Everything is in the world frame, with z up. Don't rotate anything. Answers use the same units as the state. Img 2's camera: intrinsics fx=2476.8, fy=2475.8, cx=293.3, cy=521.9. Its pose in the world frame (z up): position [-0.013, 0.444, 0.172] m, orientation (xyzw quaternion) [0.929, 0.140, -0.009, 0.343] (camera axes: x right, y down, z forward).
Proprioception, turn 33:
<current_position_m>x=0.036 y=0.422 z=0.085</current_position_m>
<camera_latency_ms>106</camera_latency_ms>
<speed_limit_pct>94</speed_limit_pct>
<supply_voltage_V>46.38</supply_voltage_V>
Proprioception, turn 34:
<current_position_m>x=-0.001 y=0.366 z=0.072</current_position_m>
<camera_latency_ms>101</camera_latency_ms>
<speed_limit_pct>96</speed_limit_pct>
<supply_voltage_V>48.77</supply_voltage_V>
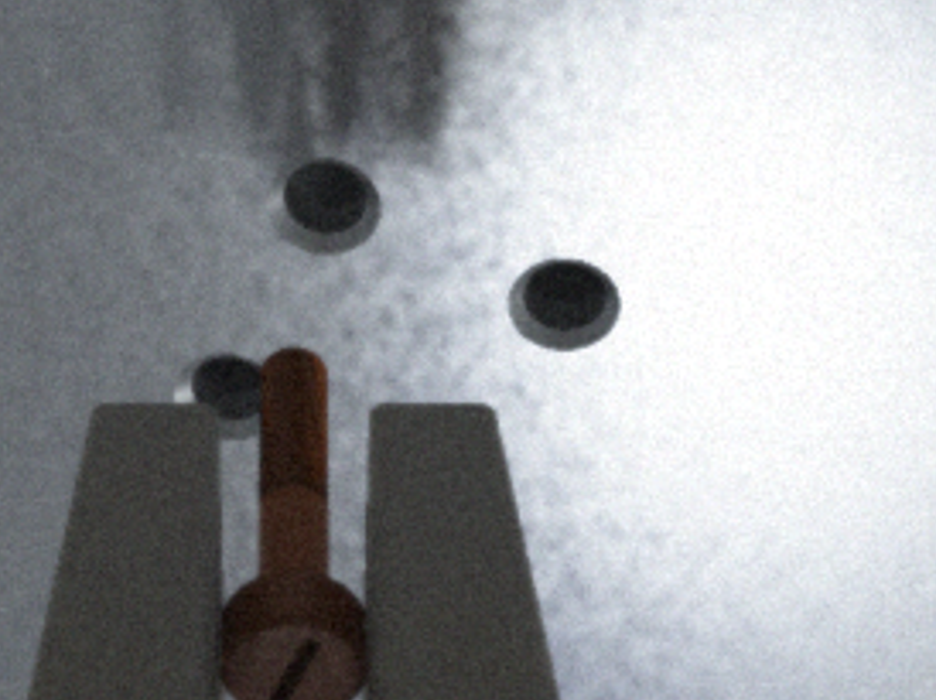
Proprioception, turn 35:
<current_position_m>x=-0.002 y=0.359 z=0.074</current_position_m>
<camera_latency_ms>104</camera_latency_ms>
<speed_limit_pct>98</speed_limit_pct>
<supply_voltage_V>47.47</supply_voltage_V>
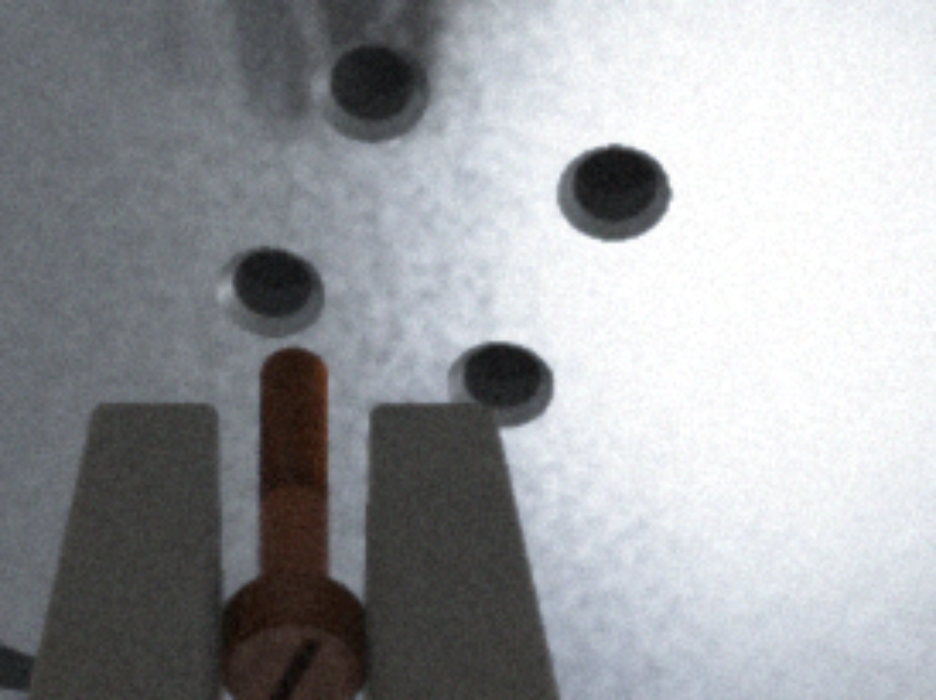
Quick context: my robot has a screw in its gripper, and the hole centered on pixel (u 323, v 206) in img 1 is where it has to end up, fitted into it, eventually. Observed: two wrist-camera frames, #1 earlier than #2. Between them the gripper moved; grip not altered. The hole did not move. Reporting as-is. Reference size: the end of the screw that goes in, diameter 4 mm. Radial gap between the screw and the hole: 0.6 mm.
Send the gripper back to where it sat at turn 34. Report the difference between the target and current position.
x=0.001 y=0.007 z=-0.002
